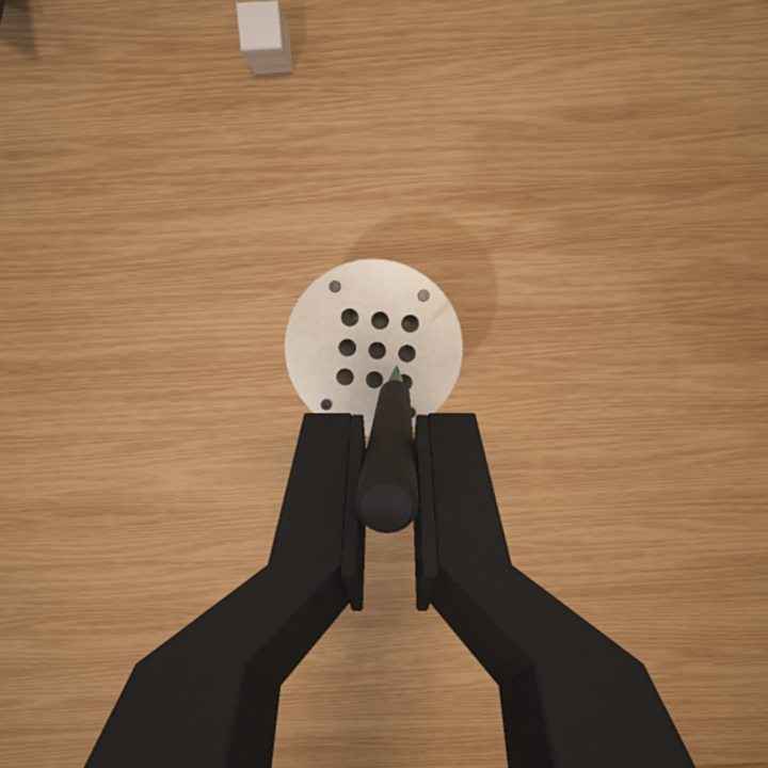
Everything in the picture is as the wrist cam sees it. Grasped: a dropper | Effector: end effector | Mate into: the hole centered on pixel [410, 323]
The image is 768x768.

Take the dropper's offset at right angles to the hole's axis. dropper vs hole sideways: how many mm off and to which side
6.7 mm, left

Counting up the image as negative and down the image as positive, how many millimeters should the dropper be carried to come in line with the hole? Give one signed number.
-14.8 mm

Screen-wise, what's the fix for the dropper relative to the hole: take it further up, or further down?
Take it further up on the screen.
